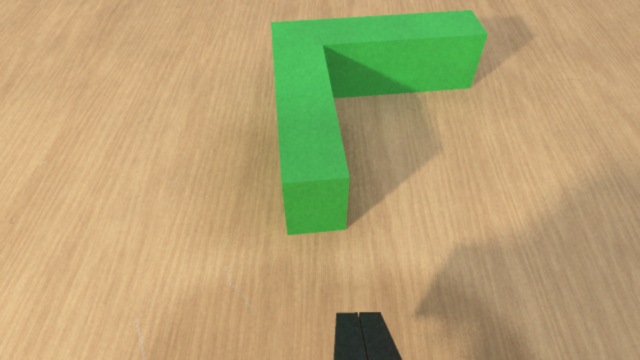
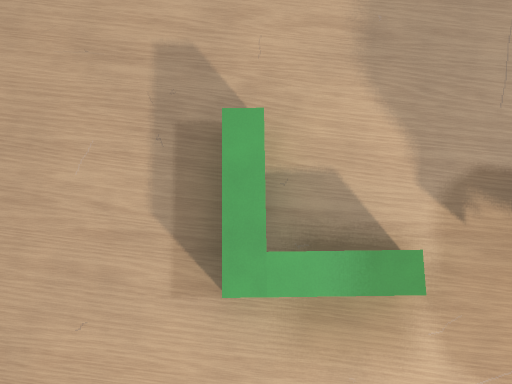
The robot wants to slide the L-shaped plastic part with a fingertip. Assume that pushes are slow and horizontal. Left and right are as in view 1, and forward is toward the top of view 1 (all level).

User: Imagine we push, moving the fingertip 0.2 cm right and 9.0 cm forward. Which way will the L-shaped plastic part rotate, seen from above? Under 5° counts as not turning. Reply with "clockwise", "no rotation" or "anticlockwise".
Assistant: no rotation
